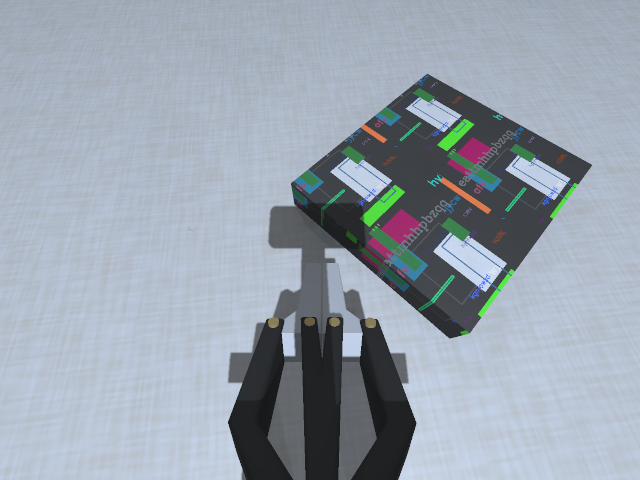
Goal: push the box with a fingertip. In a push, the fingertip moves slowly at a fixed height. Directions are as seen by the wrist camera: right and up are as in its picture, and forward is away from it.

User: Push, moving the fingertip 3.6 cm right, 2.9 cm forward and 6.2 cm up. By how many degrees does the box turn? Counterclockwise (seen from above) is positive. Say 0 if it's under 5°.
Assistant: -17
